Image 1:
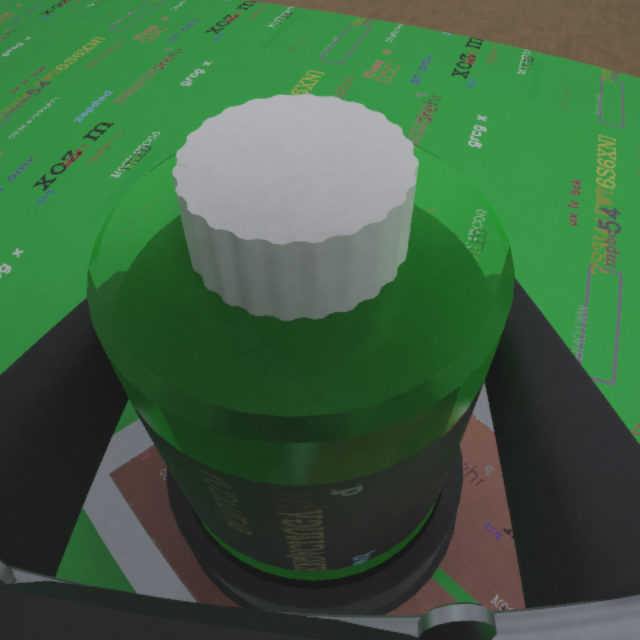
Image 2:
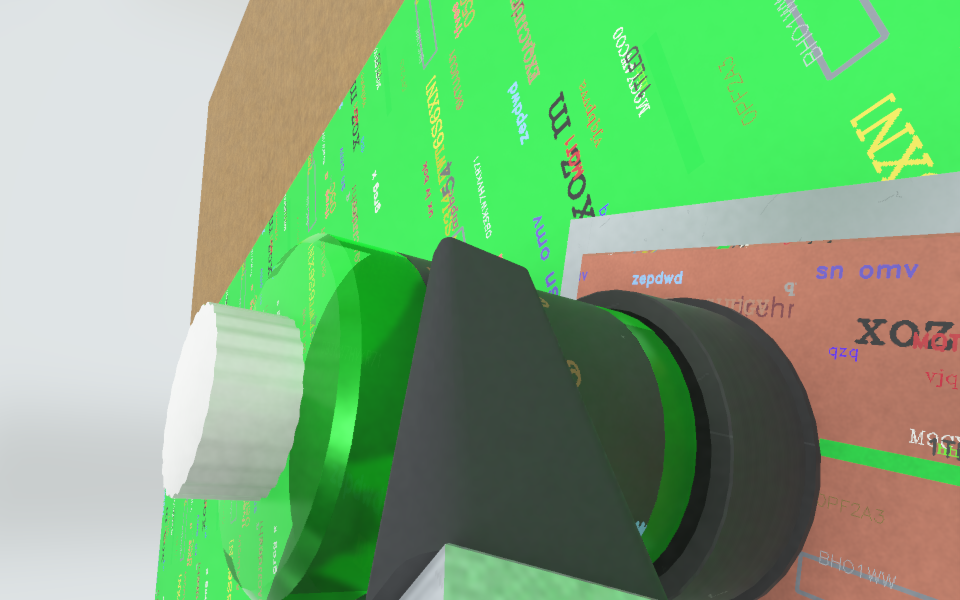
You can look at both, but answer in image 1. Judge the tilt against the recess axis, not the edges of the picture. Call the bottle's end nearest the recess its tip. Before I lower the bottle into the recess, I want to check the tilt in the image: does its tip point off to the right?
No
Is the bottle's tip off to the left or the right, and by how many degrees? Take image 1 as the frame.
The left, 2°
